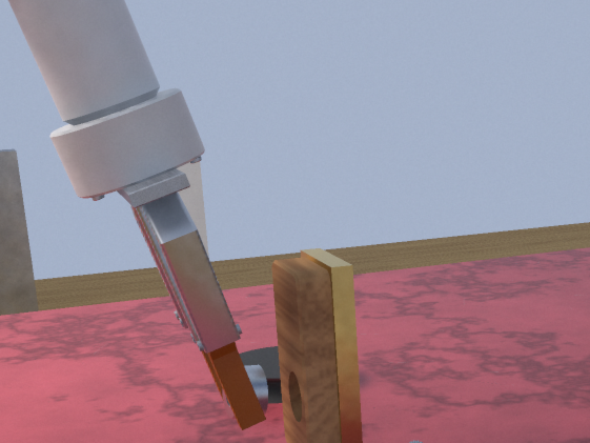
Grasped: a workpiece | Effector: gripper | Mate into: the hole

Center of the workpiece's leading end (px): (259, 390)
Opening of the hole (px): (295, 396)
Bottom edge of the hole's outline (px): (298, 422)
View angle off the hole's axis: 78°
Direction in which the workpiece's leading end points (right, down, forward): [0.88, -0.08, 0.46]
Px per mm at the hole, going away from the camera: 0.5
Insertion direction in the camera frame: [0.93, -0.13, 0.35]
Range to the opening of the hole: 49.5 cm
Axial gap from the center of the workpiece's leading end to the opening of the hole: 16.3 mm
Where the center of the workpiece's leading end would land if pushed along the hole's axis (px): (294, 385)
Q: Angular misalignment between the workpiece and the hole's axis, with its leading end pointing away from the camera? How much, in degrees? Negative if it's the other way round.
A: 7
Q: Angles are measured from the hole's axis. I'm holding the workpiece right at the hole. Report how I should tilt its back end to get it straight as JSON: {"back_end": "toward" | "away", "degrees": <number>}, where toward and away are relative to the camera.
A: {"back_end": "away", "degrees": 7}
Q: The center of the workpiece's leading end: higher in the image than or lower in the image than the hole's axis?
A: Higher
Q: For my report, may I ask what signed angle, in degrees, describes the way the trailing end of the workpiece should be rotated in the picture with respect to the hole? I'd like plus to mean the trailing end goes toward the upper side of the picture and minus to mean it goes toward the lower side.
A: -3°
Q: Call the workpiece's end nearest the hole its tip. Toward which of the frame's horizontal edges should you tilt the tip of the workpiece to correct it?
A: Toward the top edge
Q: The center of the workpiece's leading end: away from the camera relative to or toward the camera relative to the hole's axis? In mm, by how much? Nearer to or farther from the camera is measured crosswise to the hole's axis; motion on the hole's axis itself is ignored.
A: Unclear from this view: probably between 9.0 mm toward and 1.0 mm away. I'd look again from closer, or from another side.
